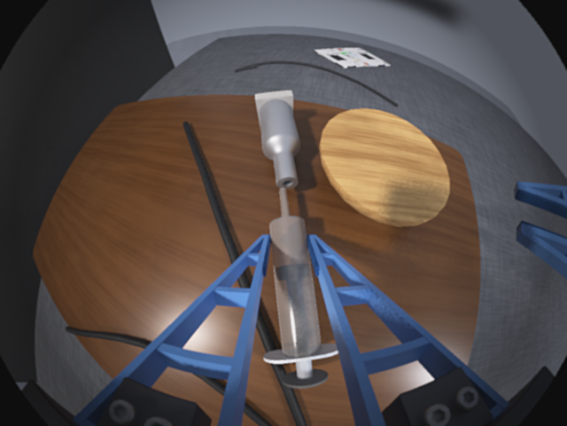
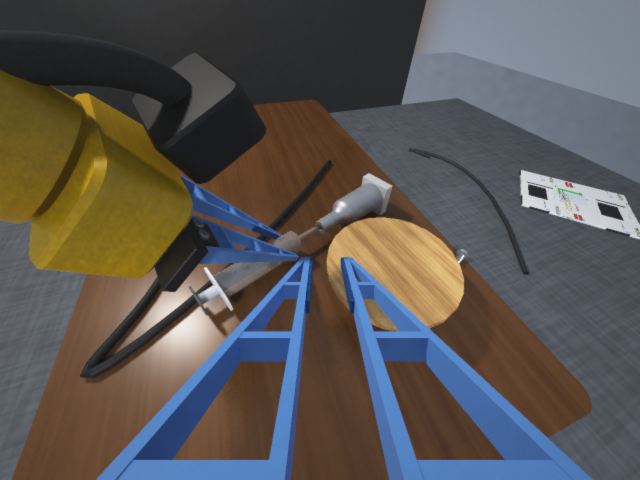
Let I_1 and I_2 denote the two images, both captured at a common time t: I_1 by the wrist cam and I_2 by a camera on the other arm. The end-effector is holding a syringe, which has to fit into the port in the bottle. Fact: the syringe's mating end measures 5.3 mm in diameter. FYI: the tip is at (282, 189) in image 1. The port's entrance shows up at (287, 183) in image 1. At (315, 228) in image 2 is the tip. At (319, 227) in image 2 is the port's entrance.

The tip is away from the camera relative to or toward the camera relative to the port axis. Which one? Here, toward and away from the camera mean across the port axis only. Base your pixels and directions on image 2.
Away
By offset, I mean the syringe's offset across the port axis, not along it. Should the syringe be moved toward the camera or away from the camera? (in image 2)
toward the camera
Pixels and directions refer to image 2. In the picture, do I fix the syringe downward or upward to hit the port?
Fix it downward in the picture.
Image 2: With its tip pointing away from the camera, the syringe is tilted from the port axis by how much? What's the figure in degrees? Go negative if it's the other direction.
-1
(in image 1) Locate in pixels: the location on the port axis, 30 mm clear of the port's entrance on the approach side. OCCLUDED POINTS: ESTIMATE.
(294, 228)
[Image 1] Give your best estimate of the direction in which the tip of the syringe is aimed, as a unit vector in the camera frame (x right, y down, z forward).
[-0.11, -0.90, 0.42]
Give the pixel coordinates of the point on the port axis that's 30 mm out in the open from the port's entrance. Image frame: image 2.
(294, 244)
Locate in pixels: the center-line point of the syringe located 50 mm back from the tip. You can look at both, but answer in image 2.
(269, 256)
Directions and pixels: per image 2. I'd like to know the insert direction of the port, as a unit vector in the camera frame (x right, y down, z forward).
[0.73, -0.47, 0.49]
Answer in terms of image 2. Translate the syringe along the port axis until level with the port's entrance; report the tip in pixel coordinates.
(317, 227)
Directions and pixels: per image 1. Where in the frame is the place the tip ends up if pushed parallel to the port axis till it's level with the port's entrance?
(282, 185)
